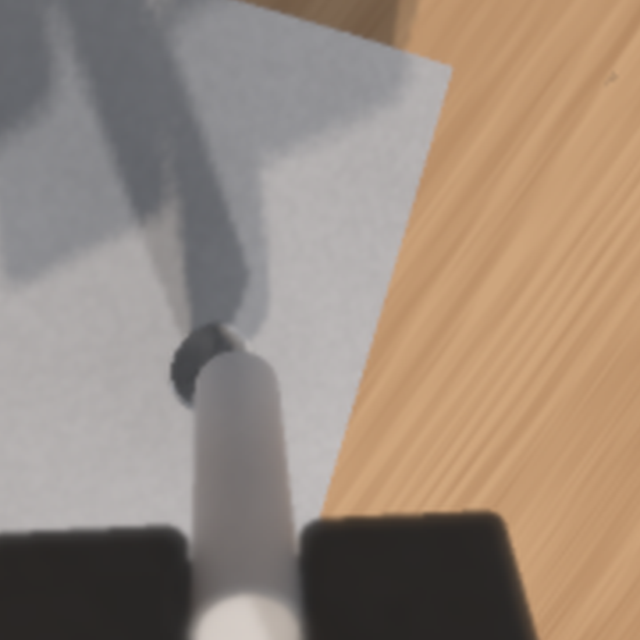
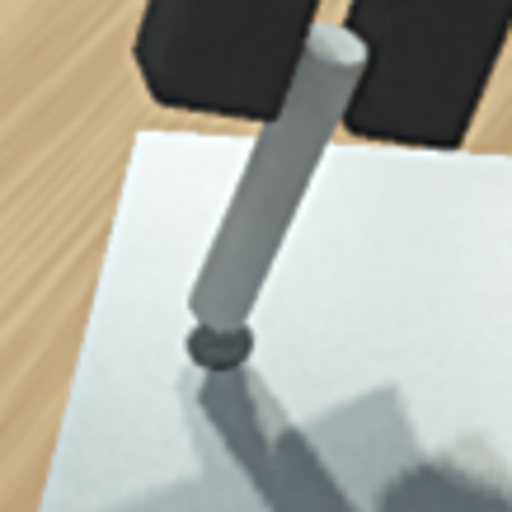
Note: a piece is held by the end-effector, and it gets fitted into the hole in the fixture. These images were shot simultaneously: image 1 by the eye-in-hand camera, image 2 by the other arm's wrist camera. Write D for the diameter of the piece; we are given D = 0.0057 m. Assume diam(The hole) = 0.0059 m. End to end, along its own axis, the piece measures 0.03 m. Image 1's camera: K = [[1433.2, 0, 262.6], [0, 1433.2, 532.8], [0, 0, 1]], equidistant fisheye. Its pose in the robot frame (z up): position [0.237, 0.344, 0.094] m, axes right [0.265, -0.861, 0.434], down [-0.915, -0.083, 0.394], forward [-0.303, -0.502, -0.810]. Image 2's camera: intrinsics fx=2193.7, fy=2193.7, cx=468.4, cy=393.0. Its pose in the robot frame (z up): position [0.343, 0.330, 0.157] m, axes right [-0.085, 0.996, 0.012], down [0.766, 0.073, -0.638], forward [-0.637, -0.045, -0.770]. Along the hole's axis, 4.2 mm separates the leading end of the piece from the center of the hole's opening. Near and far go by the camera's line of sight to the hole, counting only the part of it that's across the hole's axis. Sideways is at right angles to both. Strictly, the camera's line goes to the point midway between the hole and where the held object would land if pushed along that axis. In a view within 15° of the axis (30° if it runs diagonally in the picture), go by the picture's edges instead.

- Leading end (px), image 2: [216, 311]
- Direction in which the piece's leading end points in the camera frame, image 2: [-0.39, 0.70, 0.60]
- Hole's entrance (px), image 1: [211, 367]
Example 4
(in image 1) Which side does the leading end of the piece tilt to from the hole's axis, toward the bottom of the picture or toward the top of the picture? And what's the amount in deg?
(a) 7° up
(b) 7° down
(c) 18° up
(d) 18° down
c
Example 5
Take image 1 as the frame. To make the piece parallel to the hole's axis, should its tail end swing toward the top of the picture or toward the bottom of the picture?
Up
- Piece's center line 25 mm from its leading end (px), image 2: [314, 90]
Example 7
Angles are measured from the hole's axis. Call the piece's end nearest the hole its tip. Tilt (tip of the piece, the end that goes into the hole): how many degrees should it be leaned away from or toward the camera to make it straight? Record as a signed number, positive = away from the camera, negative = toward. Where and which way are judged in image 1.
-16°
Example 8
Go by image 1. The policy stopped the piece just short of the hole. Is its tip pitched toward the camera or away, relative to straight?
Its tip is pitched away from the camera.
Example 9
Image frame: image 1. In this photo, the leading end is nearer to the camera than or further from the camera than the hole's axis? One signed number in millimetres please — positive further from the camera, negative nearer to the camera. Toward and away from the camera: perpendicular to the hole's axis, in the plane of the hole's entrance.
0.1
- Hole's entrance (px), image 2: [220, 343]
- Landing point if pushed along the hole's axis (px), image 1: [211, 369]
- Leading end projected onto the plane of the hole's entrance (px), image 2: [219, 342]
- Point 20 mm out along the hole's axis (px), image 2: [201, 184]
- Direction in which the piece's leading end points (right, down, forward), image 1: [-0.03, -0.50, 0.87]
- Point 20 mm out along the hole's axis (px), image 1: [351, 471]
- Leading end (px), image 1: [237, 388]
